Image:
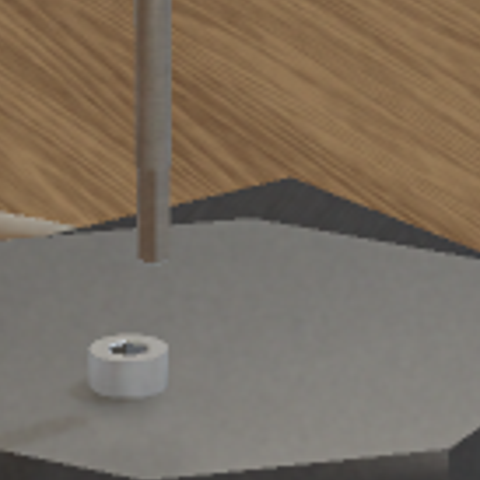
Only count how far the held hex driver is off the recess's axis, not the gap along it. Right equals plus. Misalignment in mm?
2.5 mm
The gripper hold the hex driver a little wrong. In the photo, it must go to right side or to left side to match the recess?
Left side
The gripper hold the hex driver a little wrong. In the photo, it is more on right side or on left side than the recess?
Right side
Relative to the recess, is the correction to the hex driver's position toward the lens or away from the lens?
Away from the lens
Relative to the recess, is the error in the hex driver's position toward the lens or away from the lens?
Toward the lens
